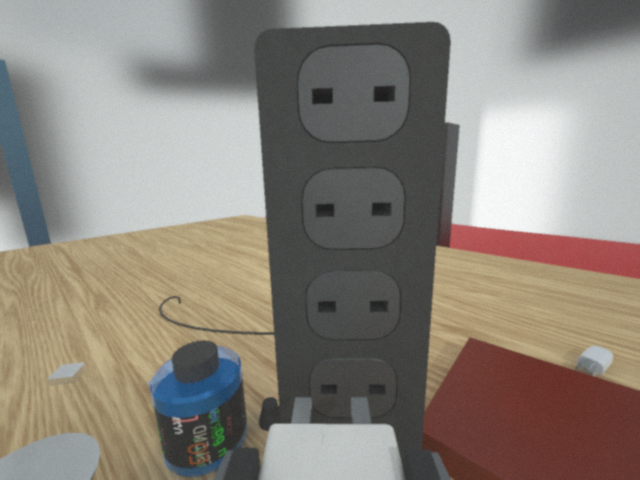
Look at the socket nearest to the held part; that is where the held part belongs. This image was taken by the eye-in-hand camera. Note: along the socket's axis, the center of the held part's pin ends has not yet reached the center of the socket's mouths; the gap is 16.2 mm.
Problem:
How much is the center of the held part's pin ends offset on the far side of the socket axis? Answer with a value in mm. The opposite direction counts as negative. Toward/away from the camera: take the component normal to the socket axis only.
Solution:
-8.9

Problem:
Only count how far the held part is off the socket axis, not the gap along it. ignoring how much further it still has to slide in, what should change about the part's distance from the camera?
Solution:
make it farther

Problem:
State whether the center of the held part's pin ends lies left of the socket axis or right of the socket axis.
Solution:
left

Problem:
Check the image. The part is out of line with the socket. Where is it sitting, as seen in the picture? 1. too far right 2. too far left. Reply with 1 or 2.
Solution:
2
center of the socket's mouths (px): (352, 389)
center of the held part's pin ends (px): (331, 400)
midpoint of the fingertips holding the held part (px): (331, 478)
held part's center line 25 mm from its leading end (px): (331, 461)
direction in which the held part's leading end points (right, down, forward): [0.03, -0.24, 0.97]
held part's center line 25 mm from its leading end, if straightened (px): (331, 461)
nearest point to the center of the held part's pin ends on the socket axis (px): (355, 418)
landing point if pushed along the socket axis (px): (330, 373)
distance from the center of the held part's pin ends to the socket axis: 13.0 mm
